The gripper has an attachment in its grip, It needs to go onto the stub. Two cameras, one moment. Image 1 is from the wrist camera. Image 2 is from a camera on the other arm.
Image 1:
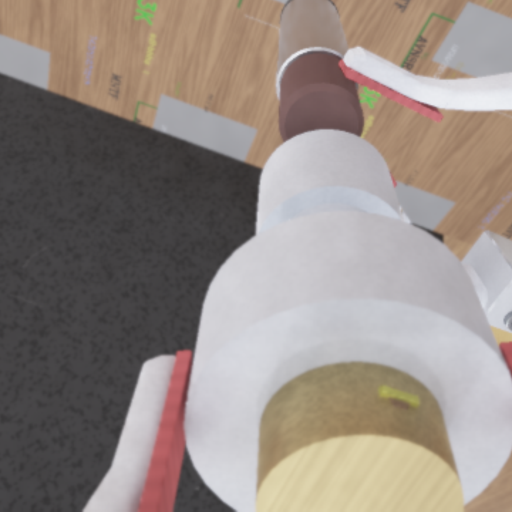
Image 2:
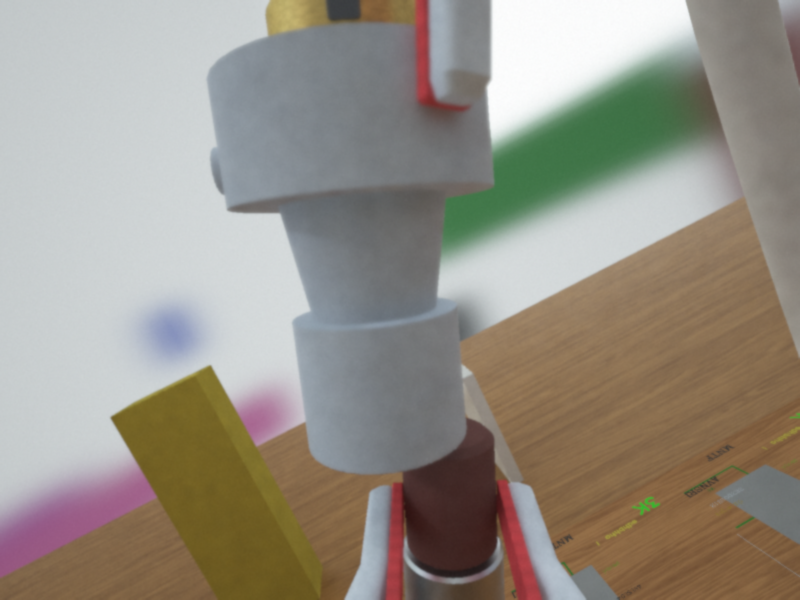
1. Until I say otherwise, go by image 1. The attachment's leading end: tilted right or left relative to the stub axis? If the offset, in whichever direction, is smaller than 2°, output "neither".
neither
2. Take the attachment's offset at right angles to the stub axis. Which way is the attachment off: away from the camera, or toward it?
away
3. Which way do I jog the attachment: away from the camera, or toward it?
toward
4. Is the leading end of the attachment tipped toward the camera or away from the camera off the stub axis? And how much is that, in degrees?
Toward, 3°
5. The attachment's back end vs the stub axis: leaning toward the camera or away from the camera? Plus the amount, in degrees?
Away, 3°
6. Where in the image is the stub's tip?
(321,125)
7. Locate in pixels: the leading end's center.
(325,187)
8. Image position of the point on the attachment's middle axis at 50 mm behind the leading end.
(345,374)
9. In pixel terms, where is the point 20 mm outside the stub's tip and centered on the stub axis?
(326,169)
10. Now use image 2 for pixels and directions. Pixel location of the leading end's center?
(388,433)
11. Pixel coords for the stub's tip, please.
(446,431)
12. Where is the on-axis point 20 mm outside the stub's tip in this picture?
(441,331)
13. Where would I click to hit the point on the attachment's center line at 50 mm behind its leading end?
(357,145)
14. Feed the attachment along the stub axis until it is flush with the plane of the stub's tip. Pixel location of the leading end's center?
(389,450)
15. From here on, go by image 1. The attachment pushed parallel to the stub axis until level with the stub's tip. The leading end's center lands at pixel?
(324,180)
